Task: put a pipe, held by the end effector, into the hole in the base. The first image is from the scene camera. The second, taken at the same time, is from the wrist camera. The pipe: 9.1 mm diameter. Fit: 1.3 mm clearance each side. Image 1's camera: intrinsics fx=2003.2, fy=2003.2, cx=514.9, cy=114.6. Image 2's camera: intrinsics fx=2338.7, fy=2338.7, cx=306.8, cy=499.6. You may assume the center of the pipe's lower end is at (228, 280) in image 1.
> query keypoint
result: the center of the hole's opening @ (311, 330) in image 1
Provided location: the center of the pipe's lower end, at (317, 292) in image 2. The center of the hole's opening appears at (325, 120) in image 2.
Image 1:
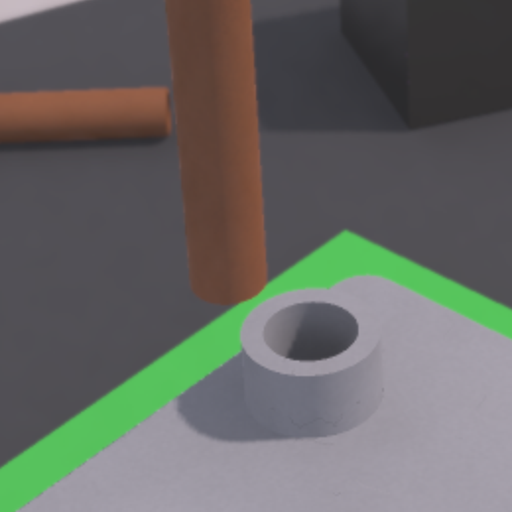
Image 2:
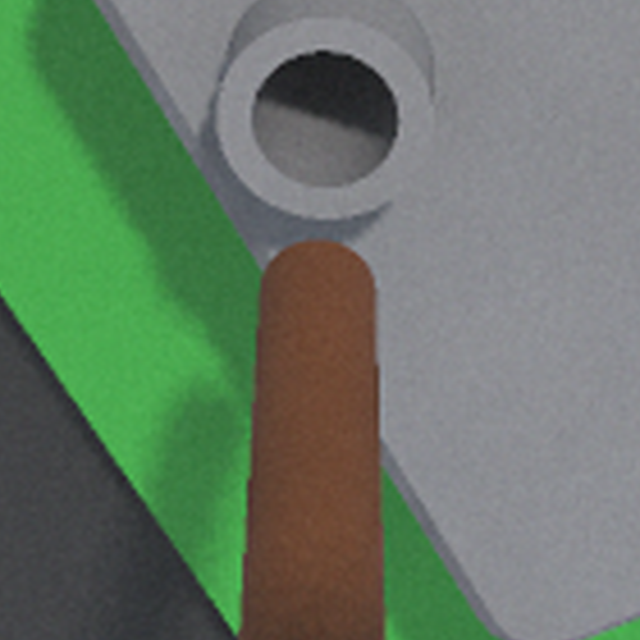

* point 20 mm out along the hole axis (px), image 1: (303, 196)
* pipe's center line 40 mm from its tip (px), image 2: (313, 591)
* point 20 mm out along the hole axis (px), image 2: (314, 234)
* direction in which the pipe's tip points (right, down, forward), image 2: [0.01, -0.55, 0.84]
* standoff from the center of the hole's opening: 10.5 mm
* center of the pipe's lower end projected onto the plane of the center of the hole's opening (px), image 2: (323, 231)
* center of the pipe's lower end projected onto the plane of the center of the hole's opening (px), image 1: (234, 349)

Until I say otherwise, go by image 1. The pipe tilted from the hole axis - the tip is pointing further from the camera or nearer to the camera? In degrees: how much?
further, 2.0°

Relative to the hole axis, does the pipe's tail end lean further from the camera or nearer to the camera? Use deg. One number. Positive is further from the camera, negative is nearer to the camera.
-2.0

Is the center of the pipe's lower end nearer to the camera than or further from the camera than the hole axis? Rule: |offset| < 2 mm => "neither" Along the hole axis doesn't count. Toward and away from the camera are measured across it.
nearer

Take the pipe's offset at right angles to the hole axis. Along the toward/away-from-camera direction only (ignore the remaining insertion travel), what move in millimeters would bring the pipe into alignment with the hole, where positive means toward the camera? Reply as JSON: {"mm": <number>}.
{"mm": -2.5}

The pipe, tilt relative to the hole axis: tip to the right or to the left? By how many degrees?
left, 0.3°

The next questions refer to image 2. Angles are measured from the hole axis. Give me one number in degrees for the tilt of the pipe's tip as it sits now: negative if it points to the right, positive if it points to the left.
+2.0°

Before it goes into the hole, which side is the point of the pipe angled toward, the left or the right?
It's angled toward the left.
